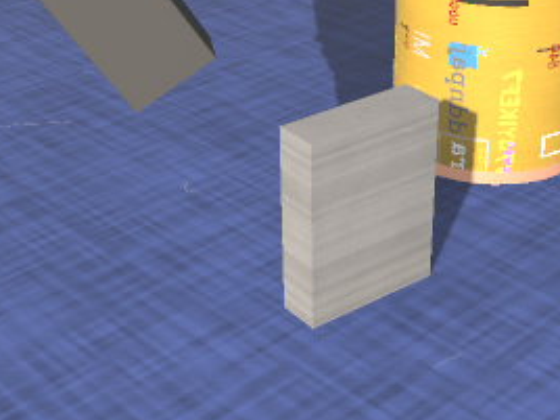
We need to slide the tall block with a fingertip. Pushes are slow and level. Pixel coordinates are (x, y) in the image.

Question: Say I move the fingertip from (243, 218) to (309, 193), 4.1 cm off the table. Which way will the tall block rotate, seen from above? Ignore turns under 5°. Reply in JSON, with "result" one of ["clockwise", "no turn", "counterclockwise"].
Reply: {"result": "no turn"}
